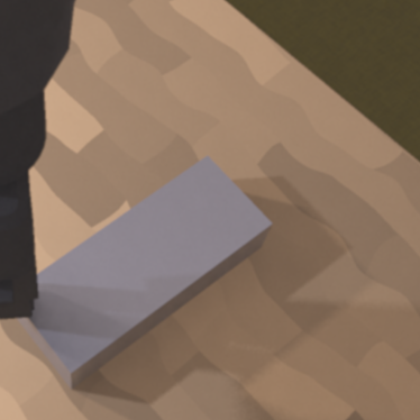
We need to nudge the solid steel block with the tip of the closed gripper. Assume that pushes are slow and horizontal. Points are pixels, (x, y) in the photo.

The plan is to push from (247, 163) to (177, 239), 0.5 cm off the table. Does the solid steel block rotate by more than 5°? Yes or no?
No
